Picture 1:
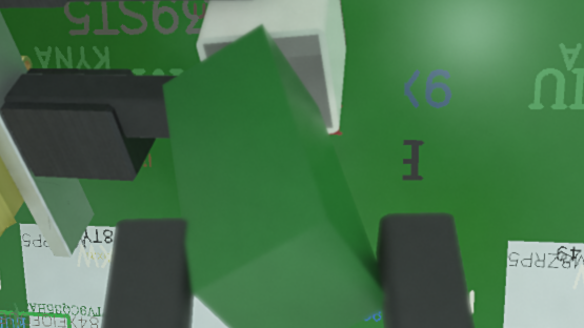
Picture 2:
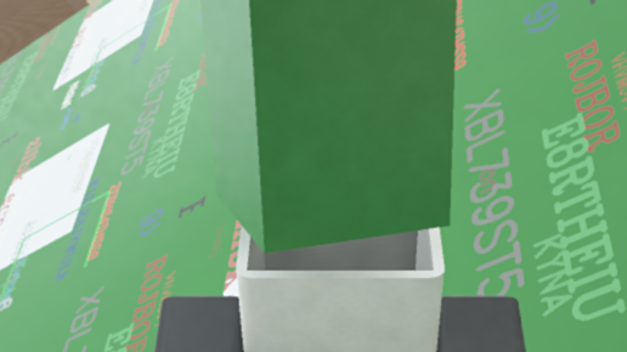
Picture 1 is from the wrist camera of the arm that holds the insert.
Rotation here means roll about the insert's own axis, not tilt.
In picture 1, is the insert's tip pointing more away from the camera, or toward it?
away
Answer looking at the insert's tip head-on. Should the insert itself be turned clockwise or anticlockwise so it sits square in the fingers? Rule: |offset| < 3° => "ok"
anticlockwise
